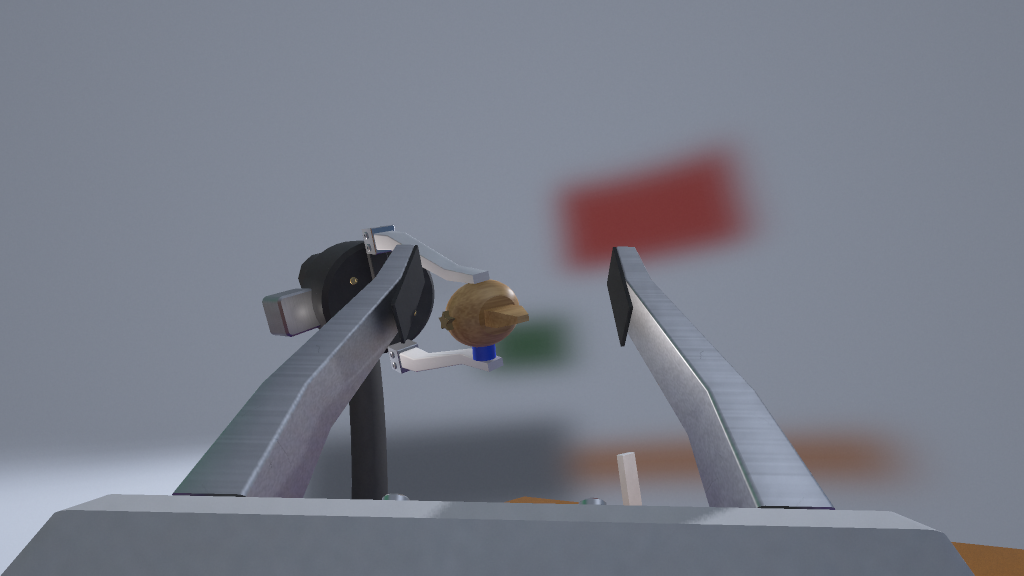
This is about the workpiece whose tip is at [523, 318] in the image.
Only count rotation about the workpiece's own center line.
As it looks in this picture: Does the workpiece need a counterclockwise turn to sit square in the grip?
Yes
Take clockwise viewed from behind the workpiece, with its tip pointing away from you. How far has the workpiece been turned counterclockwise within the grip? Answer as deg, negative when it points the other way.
6
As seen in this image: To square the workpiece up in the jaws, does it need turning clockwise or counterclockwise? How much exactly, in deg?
Counterclockwise, 6 degrees
